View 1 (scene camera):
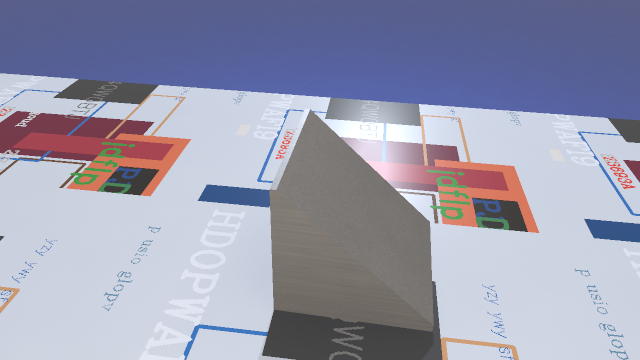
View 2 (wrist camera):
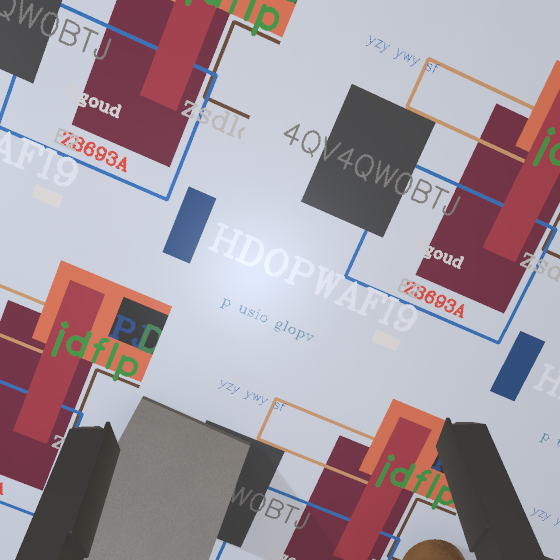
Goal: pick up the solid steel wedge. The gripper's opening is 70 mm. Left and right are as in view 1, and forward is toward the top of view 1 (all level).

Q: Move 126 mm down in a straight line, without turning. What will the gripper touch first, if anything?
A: The table
